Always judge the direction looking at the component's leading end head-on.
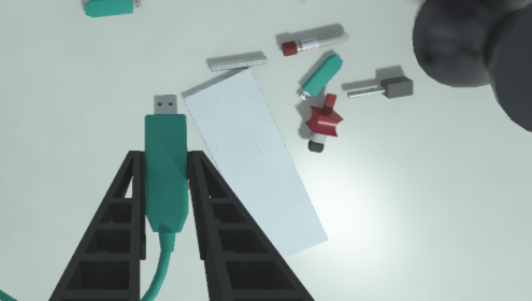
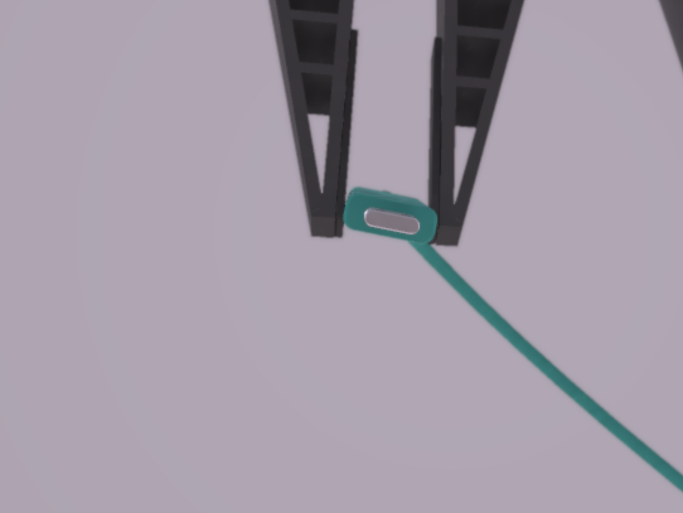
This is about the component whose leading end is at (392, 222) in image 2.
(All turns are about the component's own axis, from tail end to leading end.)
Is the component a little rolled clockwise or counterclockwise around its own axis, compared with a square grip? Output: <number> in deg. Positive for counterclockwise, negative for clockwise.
-7
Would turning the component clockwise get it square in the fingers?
no
